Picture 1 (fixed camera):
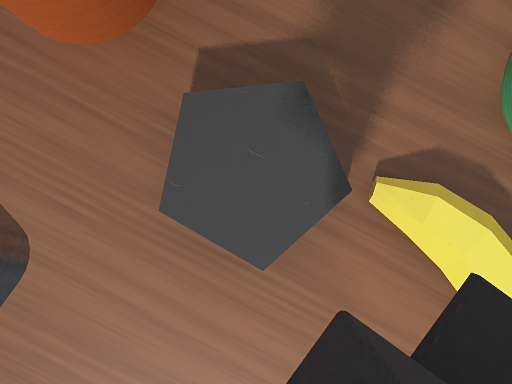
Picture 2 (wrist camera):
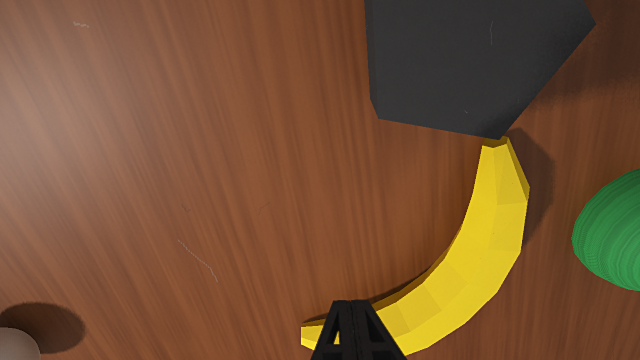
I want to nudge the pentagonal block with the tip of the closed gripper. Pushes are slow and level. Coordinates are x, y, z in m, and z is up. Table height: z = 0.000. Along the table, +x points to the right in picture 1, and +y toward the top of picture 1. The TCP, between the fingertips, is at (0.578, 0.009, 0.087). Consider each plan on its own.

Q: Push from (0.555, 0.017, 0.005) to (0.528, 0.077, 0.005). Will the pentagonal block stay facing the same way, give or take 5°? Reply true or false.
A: false

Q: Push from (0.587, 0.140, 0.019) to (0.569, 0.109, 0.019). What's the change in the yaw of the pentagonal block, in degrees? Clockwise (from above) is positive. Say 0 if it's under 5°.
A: 0

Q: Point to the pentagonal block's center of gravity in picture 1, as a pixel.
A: (252, 170)

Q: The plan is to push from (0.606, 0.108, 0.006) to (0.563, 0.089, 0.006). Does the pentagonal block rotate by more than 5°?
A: No

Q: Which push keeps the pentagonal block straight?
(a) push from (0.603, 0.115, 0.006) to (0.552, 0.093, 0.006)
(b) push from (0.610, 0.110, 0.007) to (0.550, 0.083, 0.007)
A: (b)

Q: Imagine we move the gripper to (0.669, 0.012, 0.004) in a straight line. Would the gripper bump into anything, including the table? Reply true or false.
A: true
